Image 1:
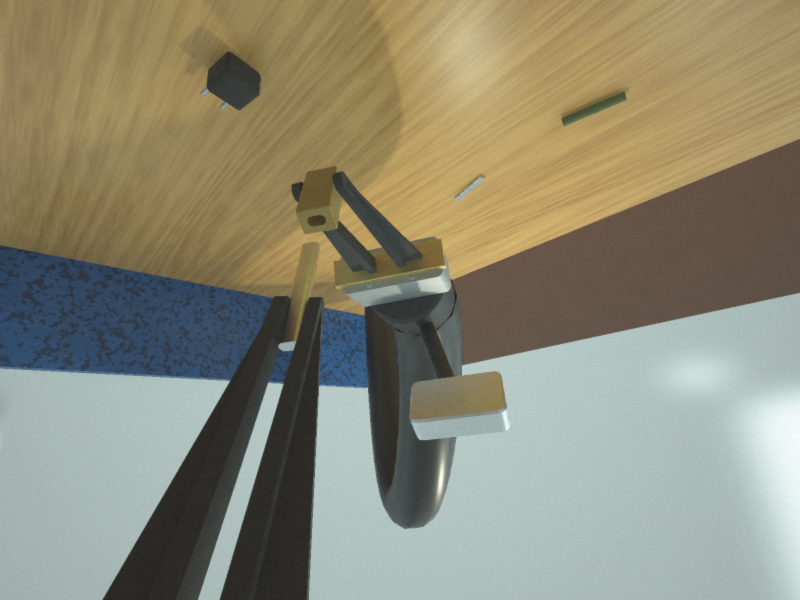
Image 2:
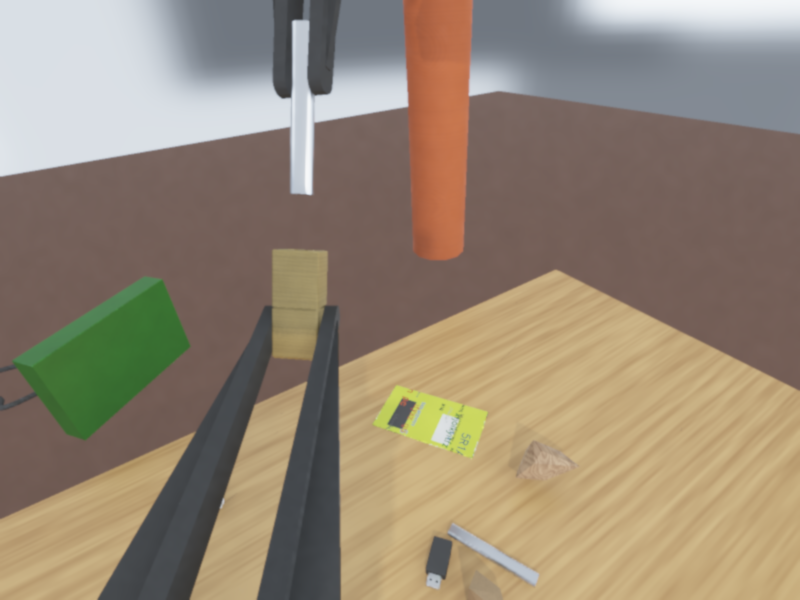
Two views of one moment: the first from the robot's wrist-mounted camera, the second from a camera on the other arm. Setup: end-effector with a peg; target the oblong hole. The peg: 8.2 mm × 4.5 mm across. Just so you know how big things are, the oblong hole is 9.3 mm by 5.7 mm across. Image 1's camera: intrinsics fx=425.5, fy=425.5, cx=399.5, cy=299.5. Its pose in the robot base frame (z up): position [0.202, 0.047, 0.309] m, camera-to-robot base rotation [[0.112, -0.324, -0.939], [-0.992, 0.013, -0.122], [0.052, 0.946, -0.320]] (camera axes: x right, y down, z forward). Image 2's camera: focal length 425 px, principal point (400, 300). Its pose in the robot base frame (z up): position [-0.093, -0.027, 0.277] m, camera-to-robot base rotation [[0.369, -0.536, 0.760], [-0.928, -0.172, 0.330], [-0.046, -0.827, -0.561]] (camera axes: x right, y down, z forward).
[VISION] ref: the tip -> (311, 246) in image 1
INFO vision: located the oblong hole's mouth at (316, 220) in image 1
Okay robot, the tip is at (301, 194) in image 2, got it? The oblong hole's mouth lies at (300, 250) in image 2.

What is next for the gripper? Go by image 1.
It's lined up and straight, so push it straight in.

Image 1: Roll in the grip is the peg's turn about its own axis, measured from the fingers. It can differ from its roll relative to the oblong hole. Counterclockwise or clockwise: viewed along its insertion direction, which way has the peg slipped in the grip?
It has slipped counterclockwise in the grip.

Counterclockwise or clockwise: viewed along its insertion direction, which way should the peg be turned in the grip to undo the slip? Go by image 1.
It should be turned clockwise in the grip.

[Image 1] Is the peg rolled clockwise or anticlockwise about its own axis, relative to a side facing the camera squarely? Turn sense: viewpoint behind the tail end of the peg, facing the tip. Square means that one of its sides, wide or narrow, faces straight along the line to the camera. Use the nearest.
anticlockwise
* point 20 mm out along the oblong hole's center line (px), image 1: (311, 247)
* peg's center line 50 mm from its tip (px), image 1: (292, 333)
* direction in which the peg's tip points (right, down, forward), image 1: [-0.02, -0.71, 0.71]
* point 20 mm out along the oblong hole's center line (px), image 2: (301, 193)
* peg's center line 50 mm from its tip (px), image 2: (303, 43)
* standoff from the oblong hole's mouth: 20 mm
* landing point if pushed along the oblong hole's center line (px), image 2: (301, 250)
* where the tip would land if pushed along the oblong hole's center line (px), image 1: (316, 220)
